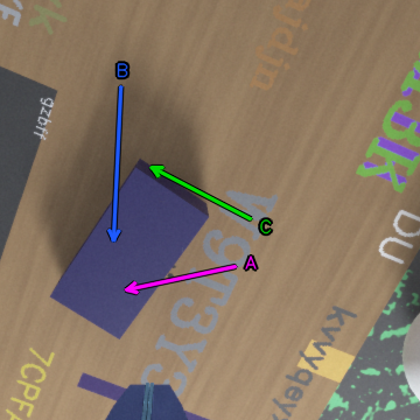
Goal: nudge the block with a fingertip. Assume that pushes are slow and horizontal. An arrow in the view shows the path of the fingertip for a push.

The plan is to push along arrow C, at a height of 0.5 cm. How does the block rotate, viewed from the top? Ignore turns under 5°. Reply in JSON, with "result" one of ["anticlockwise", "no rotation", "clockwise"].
{"result": "anticlockwise"}
